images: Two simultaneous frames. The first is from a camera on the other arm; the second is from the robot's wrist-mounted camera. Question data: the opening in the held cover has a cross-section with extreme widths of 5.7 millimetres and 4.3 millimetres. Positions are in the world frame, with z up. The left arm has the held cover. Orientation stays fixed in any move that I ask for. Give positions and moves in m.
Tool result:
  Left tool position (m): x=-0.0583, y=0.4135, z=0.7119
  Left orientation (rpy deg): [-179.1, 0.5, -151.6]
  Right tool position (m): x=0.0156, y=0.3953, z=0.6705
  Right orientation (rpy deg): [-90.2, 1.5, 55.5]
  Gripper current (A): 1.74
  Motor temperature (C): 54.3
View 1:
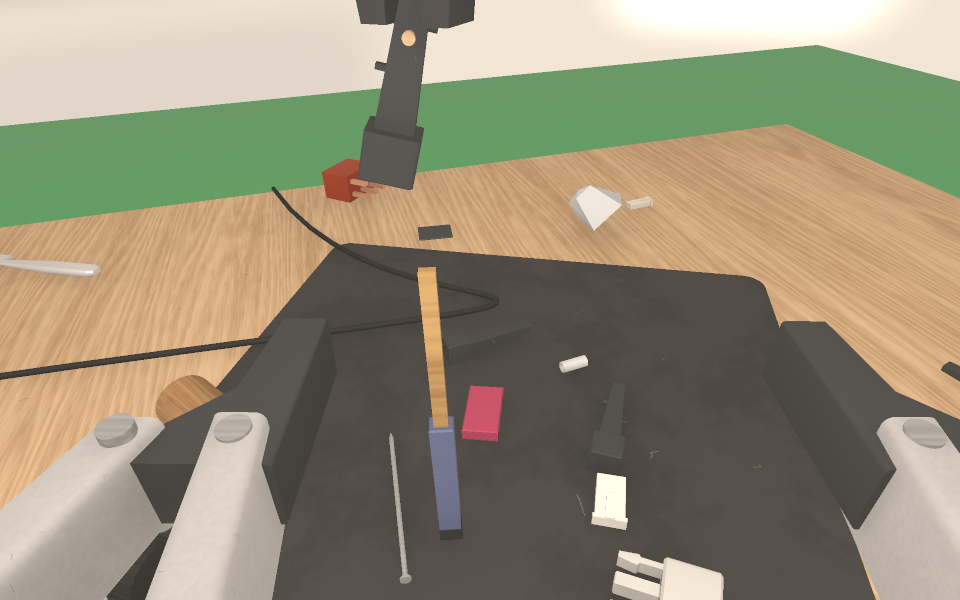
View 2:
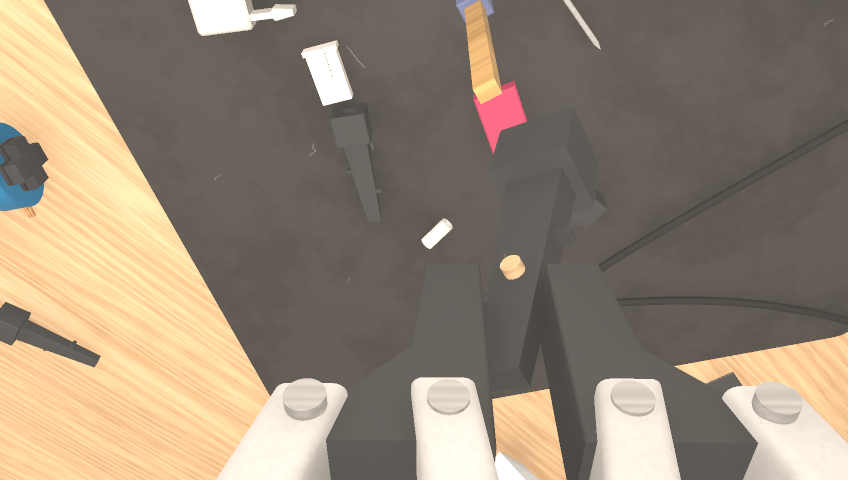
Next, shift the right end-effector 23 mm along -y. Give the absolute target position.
x=0.0156, y=0.3723, z=0.6705
